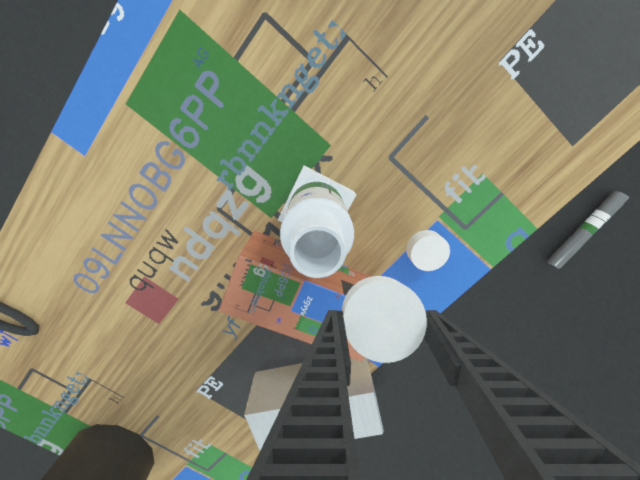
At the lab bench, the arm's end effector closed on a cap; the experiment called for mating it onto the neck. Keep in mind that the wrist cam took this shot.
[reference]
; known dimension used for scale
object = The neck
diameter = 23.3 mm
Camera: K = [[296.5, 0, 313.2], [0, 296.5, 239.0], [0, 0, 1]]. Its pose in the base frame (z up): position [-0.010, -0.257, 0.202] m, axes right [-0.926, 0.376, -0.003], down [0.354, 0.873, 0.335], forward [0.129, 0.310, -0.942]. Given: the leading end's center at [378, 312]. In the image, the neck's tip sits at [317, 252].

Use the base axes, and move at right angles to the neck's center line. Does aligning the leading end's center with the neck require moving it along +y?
No

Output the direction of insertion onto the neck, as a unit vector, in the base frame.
[0.00, 0.00, -1.00]

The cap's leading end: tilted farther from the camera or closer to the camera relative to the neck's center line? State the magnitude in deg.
20° farther

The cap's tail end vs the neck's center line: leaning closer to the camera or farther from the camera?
Closer

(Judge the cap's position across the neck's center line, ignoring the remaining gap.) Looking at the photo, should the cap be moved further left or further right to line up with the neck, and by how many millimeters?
Further left, 18 mm

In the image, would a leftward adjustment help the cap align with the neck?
Yes

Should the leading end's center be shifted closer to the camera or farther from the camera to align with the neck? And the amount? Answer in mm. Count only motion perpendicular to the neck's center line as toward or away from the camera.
20 mm closer

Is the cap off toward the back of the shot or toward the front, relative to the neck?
Toward the back

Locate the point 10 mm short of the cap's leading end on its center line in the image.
[383, 319]

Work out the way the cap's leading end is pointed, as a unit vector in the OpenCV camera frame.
[0.05, 0.01, 1.00]

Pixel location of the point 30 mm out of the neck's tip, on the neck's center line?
[318, 289]

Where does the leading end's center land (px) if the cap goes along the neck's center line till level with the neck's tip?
[369, 287]

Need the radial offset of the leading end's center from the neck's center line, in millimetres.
27
